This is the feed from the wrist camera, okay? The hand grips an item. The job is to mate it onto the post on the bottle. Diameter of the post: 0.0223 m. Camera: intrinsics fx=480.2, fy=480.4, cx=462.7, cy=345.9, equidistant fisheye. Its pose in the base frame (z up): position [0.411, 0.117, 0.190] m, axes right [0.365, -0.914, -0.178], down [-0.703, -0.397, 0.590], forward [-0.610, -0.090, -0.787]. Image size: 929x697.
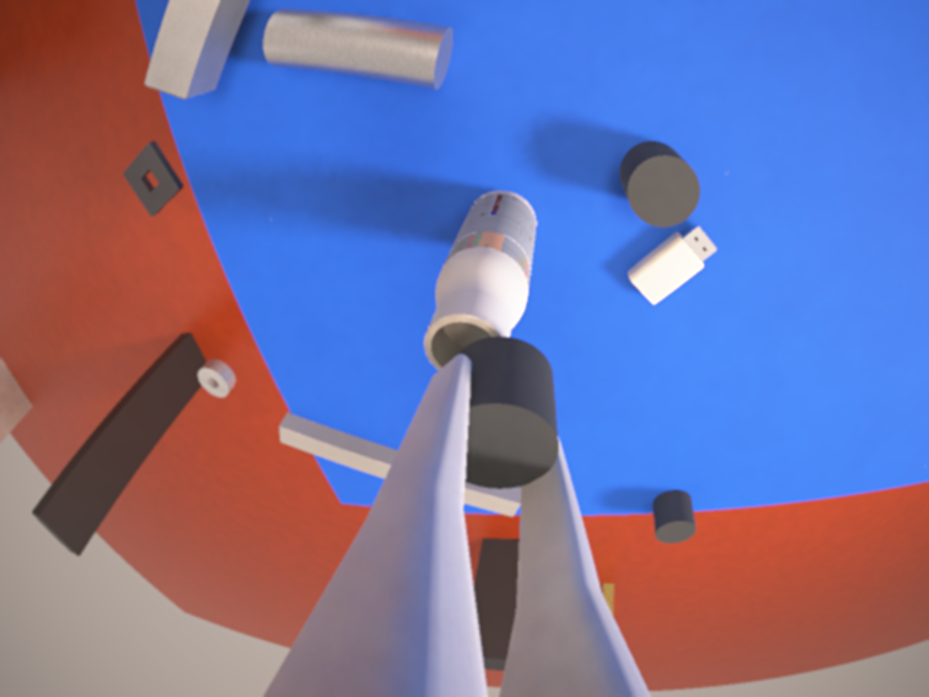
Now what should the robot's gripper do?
Swing the item's rear end 4.2° left and 3.3° away from the camera, pivoting on its leading end. Move the item 11.2 mm left and 2.0 mm towards the camera. Then slide it straight on.
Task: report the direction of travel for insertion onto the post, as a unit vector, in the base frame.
[0.00, 0.00, -1.00]
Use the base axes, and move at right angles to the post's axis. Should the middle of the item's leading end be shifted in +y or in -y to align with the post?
+y
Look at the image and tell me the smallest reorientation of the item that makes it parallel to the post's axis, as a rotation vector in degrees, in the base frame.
[-3, -4, 0]
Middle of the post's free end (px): (464, 350)
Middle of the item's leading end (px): (501, 379)
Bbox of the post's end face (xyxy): [425, 317, 504, 381]
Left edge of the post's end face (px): (425, 341)
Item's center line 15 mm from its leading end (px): (498, 418)
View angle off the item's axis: 38.1°
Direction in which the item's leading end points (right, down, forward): [0.10, -0.56, 0.82]
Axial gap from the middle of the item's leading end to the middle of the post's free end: 5.6 mm
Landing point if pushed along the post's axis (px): (503, 366)
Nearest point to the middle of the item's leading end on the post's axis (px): (460, 363)
